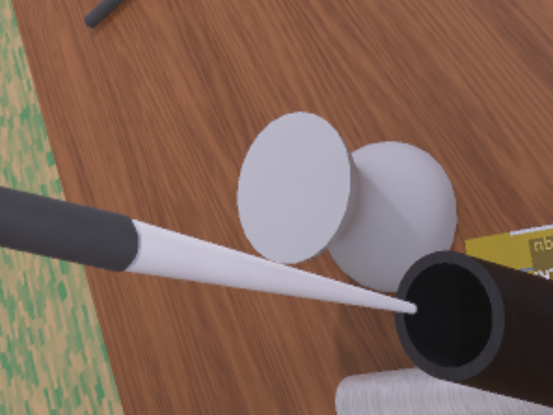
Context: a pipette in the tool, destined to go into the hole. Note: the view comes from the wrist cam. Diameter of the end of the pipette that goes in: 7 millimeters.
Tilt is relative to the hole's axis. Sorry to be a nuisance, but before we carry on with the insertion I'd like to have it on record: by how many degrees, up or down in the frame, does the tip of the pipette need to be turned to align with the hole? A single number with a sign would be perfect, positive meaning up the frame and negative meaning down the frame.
-2°
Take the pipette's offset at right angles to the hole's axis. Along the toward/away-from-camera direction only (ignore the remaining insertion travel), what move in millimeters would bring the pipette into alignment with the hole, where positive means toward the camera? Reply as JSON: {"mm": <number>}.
{"mm": 3.5}
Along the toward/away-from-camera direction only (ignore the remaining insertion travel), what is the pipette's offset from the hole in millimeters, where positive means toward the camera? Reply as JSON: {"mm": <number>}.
{"mm": -3.5}
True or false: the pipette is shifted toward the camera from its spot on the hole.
False
